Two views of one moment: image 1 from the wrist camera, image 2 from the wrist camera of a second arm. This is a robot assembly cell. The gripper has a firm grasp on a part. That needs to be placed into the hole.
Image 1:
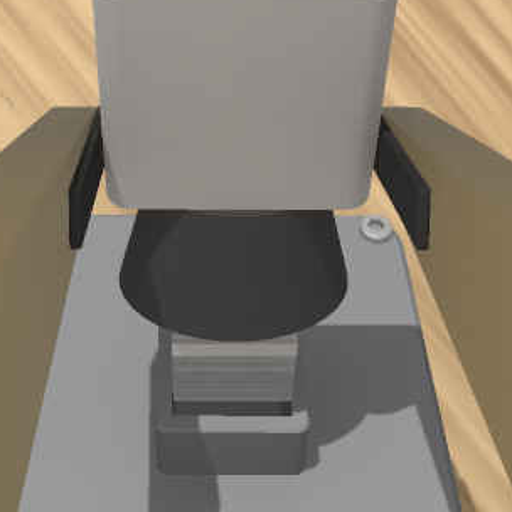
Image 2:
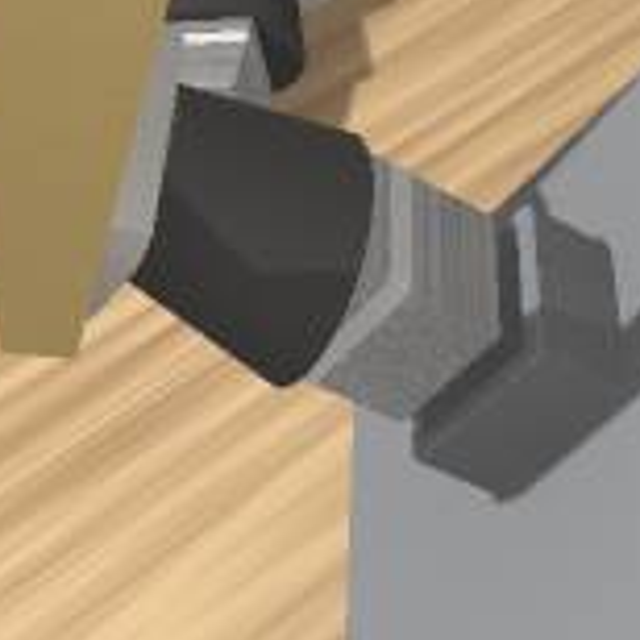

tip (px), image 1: (230, 352)
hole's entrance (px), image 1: (230, 362)
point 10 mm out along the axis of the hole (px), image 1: (231, 325)
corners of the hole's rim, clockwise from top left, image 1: (173, 313), (283, 314), (292, 416), (171, 415)
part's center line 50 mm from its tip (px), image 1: (238, 131)
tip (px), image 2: (451, 320)
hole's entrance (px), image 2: (470, 329)
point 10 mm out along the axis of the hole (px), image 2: (402, 296)
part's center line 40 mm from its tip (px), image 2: (153, 176)
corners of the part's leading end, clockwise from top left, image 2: (407, 305), (494, 223), (500, 336), (406, 419)
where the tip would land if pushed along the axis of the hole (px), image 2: (470, 329)
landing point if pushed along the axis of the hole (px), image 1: (230, 362)
